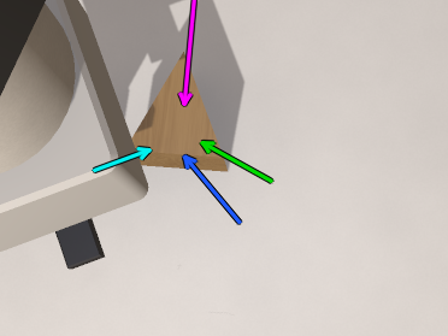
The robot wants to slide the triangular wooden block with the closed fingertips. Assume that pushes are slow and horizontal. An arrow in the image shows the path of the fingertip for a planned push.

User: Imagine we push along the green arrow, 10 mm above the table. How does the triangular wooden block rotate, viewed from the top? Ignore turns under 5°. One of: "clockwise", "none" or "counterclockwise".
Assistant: clockwise
